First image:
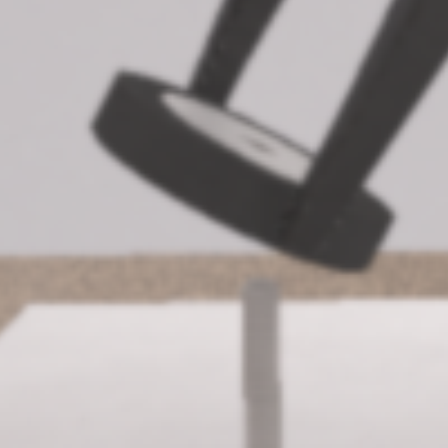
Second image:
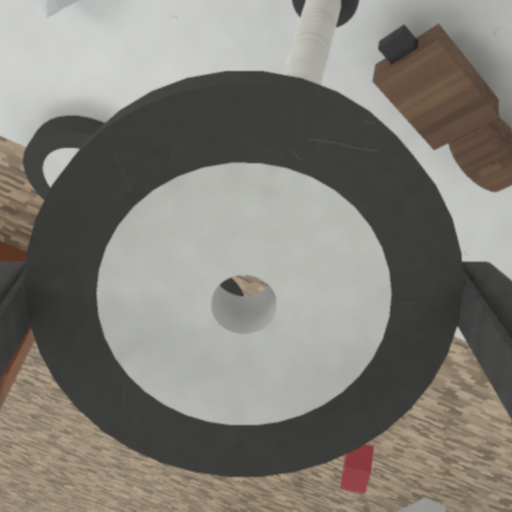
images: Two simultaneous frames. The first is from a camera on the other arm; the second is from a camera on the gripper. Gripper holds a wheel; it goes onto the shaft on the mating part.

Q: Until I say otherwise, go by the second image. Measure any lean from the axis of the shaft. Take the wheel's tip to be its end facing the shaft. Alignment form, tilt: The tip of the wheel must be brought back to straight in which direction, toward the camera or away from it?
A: The tip must be brought back 28° toward the camera.
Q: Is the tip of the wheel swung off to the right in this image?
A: No.
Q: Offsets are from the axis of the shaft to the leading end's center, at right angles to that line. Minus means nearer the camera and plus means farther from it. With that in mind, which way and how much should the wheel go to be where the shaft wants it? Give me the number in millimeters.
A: -4.8 mm
